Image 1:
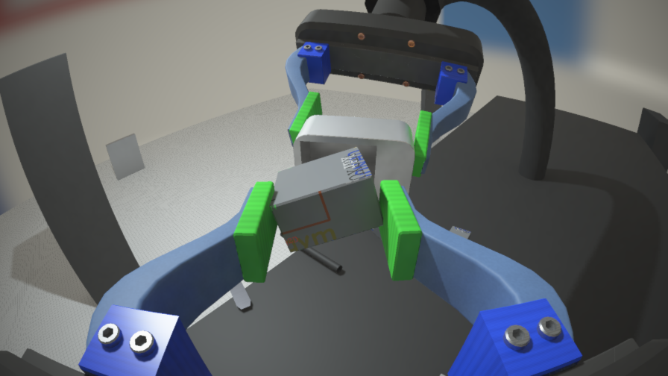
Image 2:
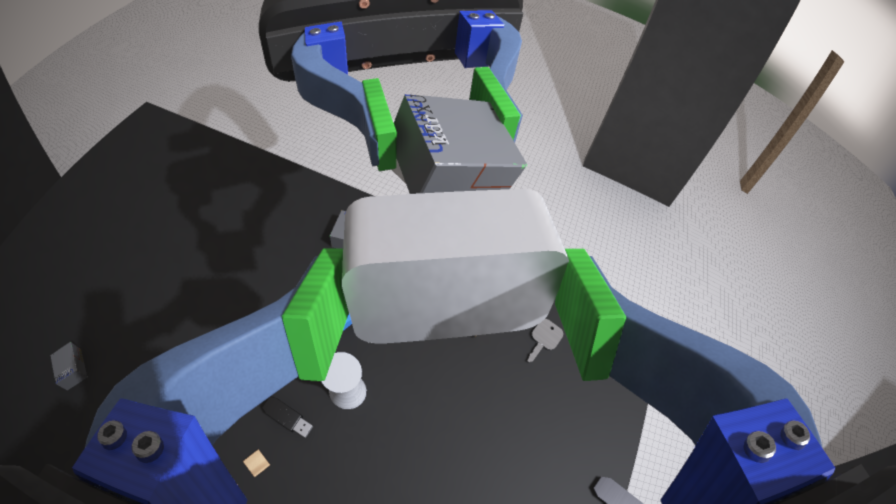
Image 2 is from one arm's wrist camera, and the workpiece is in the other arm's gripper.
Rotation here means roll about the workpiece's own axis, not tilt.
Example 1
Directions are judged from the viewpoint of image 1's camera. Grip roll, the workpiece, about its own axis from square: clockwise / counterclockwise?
Counterclockwise
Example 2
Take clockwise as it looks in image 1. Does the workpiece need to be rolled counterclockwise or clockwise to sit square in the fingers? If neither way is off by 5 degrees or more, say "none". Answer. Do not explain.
Clockwise
